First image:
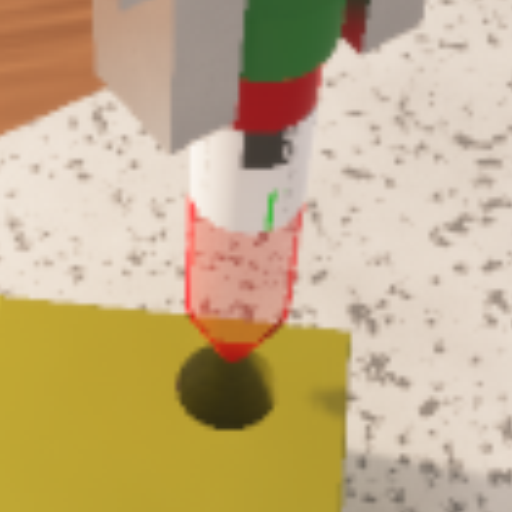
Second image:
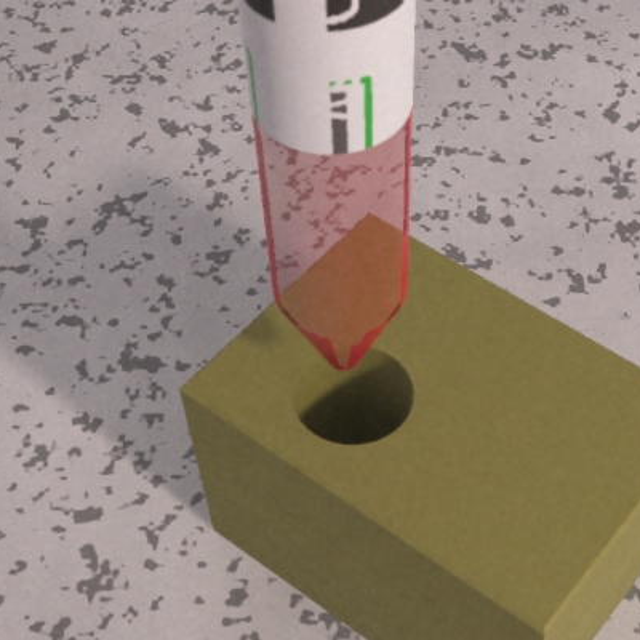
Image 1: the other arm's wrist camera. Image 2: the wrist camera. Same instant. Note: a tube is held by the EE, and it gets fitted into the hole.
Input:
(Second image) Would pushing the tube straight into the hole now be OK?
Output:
Not yet. Move the tube 1 mm to the right and 1 mm further from the camera. Then guide it straight in.
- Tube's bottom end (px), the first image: (232, 350)
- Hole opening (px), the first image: (227, 386)
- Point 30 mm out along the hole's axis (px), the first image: (234, 304)
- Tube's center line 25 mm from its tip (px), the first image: (239, 279)
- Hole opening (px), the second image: (353, 393)
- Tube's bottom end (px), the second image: (343, 358)
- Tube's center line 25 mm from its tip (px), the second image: (338, 253)
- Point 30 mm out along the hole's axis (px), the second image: (348, 277)
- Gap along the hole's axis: 11 mm
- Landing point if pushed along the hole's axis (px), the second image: (345, 398)
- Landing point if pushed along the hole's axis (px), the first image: (230, 380)
